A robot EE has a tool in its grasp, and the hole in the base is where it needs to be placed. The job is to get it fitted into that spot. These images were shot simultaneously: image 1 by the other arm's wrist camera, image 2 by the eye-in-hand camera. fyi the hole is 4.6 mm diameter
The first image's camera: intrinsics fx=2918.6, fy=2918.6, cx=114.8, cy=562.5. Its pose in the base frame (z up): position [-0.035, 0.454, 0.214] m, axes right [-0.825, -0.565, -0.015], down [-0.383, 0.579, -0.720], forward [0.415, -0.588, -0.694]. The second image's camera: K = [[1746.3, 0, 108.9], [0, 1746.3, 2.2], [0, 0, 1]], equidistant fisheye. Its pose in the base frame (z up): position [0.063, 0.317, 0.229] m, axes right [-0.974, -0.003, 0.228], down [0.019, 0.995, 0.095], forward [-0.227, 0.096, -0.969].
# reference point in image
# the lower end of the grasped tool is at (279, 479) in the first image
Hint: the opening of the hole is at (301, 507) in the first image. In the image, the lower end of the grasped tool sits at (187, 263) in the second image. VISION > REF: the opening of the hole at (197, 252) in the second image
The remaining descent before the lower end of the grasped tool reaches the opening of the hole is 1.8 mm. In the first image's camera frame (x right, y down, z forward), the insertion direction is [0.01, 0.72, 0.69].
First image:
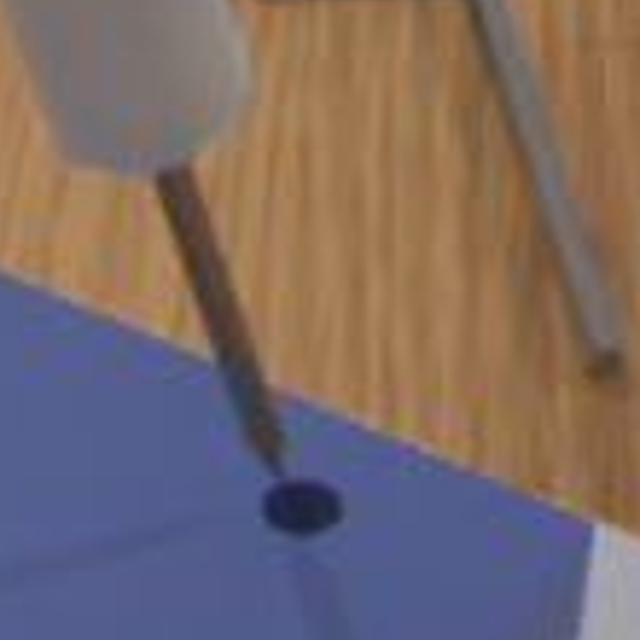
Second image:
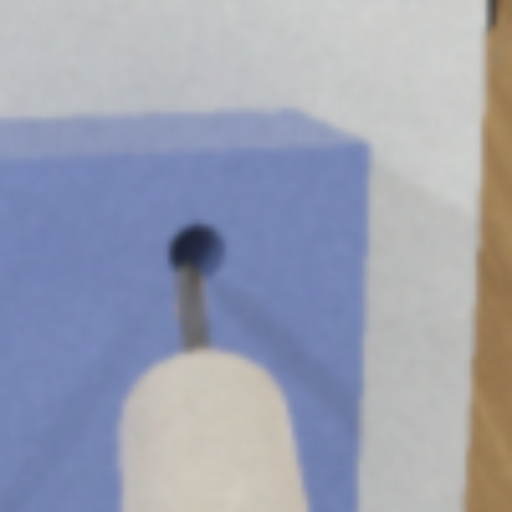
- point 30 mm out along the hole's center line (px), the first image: (319, 60)
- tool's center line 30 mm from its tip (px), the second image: (207, 452)
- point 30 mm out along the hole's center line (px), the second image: (330, 362)
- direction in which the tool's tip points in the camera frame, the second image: [0.00, -0.25, 0.97]
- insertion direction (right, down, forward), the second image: [-0.23, -0.09, 0.97]
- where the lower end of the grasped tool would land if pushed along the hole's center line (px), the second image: (181, 258)
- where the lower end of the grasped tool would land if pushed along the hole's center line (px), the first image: (278, 502)
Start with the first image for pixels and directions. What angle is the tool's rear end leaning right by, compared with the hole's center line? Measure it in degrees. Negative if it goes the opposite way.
-15.8
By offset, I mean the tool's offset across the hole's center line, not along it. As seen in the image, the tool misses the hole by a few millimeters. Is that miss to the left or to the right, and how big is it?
To the left, 1 mm
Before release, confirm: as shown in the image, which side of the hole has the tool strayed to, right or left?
Left
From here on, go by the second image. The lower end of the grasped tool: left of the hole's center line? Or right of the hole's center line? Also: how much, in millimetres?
left, 1 mm
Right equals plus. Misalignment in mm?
-1 mm
